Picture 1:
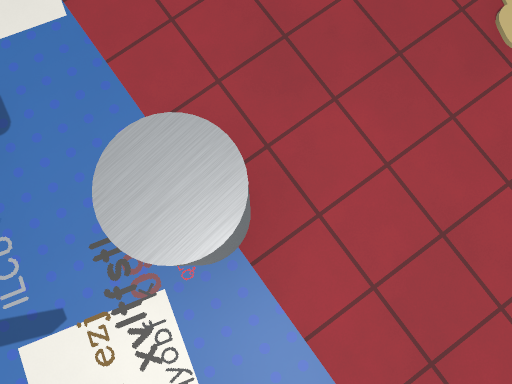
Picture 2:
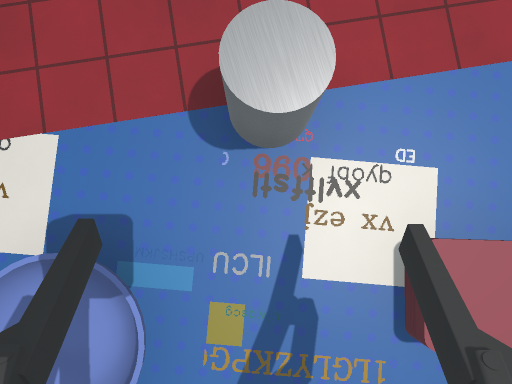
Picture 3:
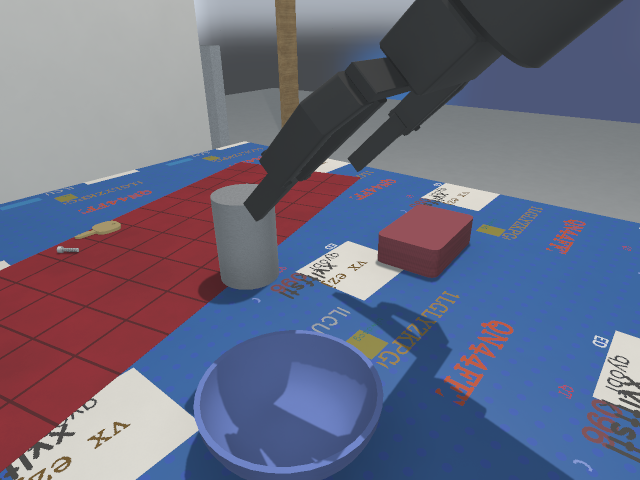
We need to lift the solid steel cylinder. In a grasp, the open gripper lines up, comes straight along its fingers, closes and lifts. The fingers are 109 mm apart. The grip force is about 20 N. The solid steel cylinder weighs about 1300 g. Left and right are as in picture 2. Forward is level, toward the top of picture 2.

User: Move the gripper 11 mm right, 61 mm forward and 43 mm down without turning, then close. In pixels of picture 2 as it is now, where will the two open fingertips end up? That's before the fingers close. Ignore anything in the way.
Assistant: (161, 102) and (388, 107)

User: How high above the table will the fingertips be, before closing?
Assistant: 59 mm

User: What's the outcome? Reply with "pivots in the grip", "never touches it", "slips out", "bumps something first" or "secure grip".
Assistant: slips out

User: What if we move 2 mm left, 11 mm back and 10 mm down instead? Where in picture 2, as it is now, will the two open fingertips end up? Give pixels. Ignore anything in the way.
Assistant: (102, 260) and (389, 265)

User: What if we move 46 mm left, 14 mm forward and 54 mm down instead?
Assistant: (47, 202) and (268, 206)

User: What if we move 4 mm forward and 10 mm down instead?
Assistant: (109, 221) and (392, 225)

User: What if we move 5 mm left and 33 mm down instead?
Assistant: (115, 231) and (362, 235)
